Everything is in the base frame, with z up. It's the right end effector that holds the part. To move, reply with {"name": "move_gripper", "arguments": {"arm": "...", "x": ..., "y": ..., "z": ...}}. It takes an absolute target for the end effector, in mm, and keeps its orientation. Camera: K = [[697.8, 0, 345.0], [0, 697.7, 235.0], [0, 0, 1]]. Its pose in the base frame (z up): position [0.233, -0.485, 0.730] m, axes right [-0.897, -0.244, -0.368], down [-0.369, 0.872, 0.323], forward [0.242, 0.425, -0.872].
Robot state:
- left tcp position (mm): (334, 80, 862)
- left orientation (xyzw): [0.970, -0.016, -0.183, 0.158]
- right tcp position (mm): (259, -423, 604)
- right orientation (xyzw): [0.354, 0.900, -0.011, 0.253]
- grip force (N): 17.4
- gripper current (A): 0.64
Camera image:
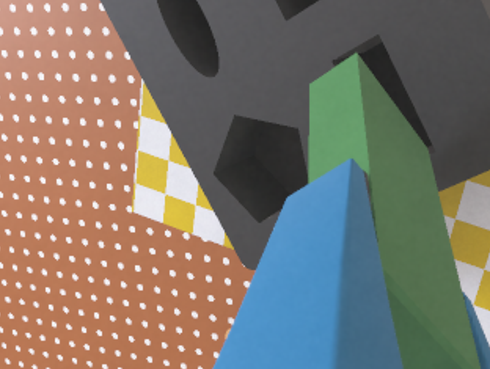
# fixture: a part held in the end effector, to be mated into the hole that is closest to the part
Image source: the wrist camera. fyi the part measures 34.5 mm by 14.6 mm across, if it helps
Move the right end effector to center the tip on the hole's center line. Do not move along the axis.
{"name": "move_gripper", "arguments": {"arm": "right", "x": 259, "y": -424, "z": 604}}
